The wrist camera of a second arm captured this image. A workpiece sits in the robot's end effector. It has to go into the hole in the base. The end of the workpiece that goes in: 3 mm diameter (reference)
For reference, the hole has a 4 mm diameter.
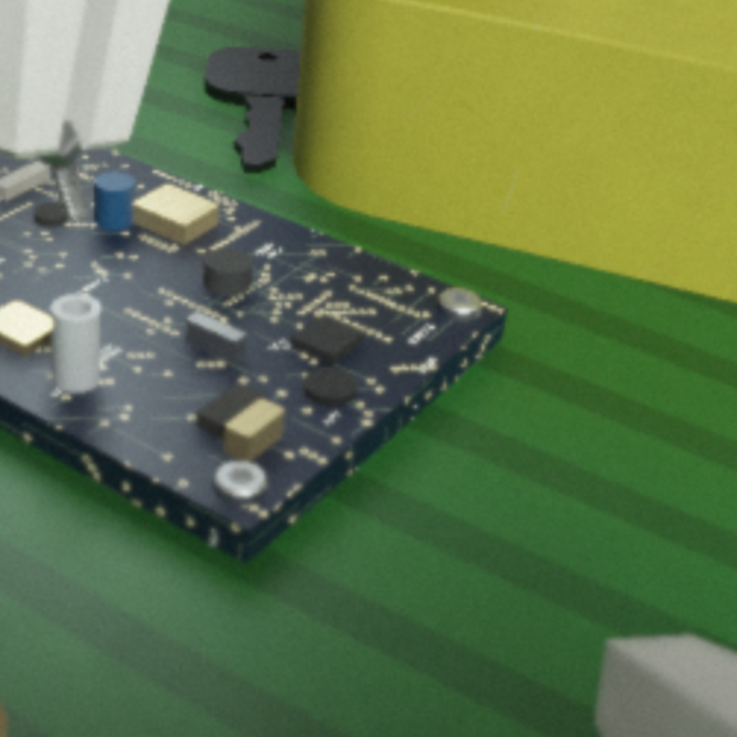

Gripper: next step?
Tilt the workpiece's upper end 7° to the right and 31° away from the viewer, pivoting on its tip. Shift the workpiece 2 mm away from the viewer. Then slide it straight in.
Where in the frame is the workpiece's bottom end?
(75, 212)
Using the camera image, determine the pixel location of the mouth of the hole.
(76, 307)
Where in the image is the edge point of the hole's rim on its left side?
(60, 307)
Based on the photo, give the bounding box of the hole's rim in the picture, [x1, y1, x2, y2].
[60, 299, 91, 315]
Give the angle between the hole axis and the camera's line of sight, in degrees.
58
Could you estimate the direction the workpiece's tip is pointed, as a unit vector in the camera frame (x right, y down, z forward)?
[0.11, 0.49, 0.86]
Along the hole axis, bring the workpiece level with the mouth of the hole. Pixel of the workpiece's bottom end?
(75, 317)
